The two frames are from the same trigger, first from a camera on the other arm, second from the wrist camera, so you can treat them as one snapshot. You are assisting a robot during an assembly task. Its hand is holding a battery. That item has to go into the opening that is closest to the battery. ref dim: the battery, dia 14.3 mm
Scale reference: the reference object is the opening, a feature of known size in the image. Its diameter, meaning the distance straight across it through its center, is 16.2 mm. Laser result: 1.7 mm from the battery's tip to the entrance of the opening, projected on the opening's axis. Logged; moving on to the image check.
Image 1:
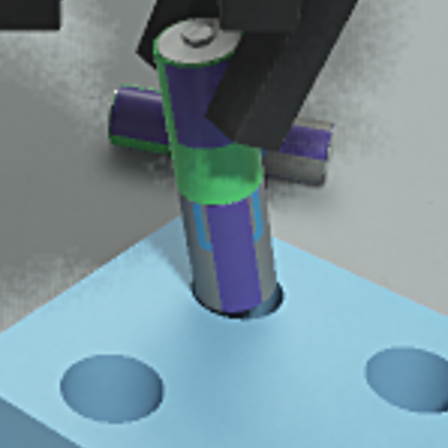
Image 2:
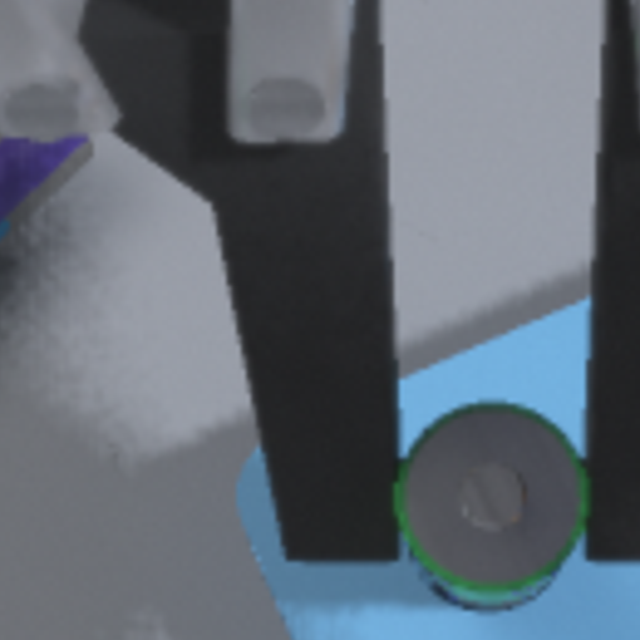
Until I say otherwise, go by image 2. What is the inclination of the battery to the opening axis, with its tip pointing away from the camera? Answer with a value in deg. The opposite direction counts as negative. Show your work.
Tip at x=490, y=536
50 mm back along its center line: x=492, y=496
If it were straight, that would be at x=489, y=337
The difference has a component of 151.8 px closer to the camera
At about 12.6 px/mm, that's 151.8 / 12.6 = 12.0 mm
Its upper end leans asin(12.0 / 50) = 14° that way, so its tip points farther from the camera
Answer: 14
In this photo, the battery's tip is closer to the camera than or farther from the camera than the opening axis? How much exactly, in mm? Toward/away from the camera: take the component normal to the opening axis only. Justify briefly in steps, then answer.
Image 2: tip at x=490, y=536, opening at x=487, y=534
Image 1: tip at x=235, y=284, opening at x=237, y=290
Let g be the gap along the axis, d the offset away from image 2's camera, and s the offset to the right in image 2
s ≈ 0.3 mm
In image 2 it looks -0.2 mm out along the axis: 0.3 g + 0.95 d = -0.2
In image 1 it looks 1.0 mm out along the axis: 0.82 g + 0.33 d - 0.47 s = 1.0
Solving: g = 1.7 mm, d = -0.7 mm
Answer: closer, 0.7 mm
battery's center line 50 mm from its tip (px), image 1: x=198, y=39
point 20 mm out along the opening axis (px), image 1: x=249, y=191
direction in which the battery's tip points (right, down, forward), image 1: [0.15, 0.85, 0.50]
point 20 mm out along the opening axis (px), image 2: x=487, y=467
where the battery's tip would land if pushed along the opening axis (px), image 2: x=490, y=541
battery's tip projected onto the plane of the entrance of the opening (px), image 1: x=234, y=292
